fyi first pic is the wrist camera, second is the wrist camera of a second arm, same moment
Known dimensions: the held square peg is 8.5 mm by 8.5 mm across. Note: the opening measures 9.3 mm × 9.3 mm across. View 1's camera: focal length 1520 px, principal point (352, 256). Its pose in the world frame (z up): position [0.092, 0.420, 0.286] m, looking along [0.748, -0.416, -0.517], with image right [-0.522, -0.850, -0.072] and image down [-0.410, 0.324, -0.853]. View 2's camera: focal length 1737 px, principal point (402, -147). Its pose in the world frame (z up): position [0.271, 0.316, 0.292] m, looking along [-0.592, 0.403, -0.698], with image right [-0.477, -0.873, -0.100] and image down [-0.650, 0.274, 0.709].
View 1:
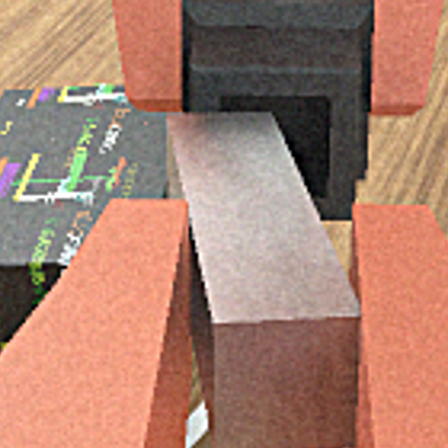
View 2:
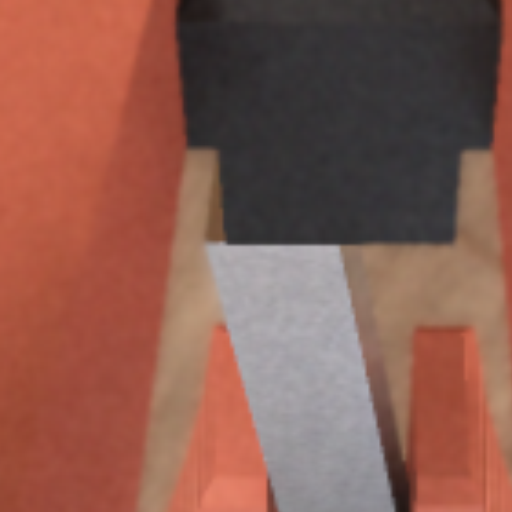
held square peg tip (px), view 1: (219, 162)
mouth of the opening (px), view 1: (274, 147)
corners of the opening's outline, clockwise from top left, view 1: (218, 94), (331, 96), (328, 197), (219, 195)
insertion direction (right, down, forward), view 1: [-0.03, -0.47, 0.88]
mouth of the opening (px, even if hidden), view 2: (342, 156)
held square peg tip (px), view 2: (273, 188)
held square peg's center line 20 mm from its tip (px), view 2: (319, 380)
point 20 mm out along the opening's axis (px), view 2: (342, 327)
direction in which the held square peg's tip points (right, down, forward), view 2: [-0.12, -0.80, -0.58]
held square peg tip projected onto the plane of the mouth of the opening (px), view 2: (272, 156)
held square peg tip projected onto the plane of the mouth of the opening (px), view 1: (221, 145)
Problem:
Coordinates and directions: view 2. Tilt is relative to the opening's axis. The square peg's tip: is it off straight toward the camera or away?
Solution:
Away, by 7°.
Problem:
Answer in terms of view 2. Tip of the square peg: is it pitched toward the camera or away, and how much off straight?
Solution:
Away, 7°
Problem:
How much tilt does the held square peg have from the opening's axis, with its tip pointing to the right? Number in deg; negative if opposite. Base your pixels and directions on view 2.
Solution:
-8
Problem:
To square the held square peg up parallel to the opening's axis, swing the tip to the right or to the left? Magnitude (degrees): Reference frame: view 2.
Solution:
8° right
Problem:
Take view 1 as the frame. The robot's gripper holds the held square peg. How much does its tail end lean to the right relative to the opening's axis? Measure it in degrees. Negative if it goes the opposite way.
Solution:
8
